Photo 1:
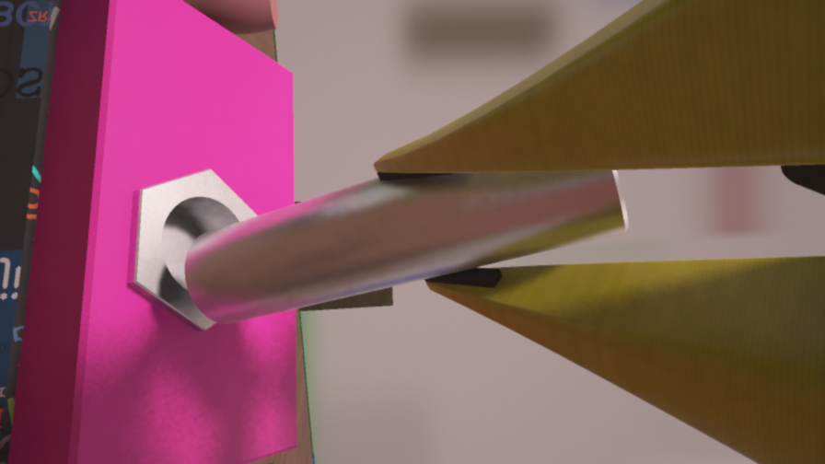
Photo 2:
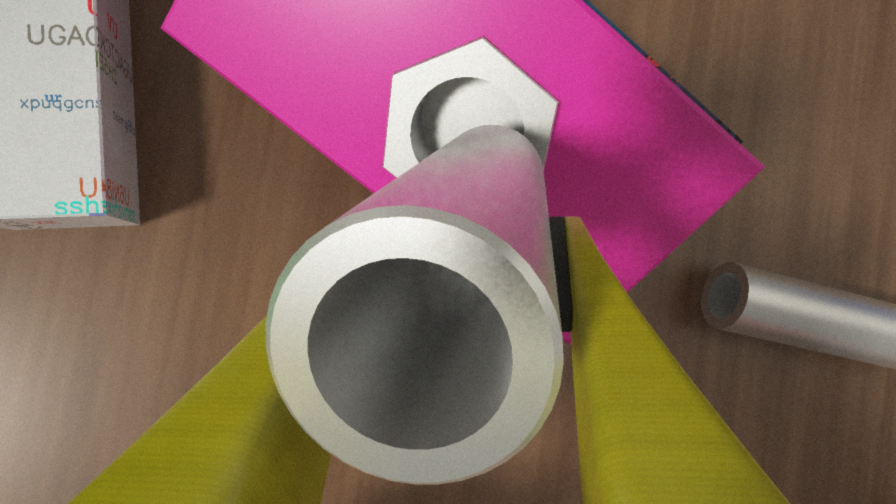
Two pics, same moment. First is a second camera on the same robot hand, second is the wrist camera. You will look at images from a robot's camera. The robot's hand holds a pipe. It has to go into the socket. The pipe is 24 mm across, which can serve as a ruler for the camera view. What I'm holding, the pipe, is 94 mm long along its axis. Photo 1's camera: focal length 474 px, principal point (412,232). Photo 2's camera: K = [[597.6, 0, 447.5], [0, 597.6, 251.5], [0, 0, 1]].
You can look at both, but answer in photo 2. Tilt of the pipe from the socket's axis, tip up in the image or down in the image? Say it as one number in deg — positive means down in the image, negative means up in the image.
8

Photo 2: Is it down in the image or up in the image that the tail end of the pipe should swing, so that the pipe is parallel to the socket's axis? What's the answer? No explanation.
Down
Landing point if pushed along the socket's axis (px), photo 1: (200,280)
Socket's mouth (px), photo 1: (208,246)
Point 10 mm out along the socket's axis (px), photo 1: (234,240)

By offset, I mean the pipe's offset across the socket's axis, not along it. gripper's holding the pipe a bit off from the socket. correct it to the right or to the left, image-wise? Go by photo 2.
to the left
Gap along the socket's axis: 8.5 mm
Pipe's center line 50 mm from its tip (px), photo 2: (467,228)
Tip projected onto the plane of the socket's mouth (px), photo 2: (492,168)
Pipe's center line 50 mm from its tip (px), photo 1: (400,228)

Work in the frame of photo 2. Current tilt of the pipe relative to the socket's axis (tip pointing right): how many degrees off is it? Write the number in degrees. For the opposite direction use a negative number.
1
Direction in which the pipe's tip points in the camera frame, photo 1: [-0.91, 0.24, 0.34]

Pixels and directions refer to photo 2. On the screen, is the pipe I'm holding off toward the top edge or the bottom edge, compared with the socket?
bottom

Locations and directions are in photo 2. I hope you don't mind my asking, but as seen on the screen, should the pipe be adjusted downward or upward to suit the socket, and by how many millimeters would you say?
Upward, 7.5 mm
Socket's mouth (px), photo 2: (466,136)
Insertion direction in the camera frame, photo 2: [0.12, -0.40, 0.91]
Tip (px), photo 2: (490,178)
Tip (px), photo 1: (223,276)
